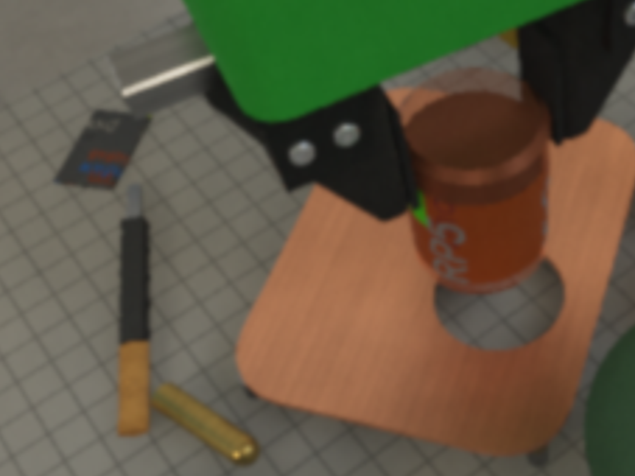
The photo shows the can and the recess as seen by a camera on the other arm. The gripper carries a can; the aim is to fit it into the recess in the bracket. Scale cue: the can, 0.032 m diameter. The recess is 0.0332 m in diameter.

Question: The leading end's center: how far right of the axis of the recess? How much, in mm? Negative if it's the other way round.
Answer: -2.6

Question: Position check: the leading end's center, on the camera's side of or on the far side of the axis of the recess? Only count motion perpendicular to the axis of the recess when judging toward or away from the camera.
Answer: far side

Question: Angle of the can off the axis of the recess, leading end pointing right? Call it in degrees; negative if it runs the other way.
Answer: -2.1

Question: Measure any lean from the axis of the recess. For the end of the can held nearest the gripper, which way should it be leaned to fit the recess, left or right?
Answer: left
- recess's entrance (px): [499, 293]
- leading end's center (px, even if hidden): [481, 243]
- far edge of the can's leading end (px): [475, 198]
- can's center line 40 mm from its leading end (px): [472, 126]
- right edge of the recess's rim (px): [564, 284]
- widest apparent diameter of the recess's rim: 133 px
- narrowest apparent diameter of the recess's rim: 109 px
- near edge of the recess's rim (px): [506, 349]
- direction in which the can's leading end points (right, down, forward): [0.01, 0.49, 0.87]
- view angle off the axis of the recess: 34.7 deg
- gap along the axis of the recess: 11.8 mm
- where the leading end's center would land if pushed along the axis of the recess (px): [485, 272]
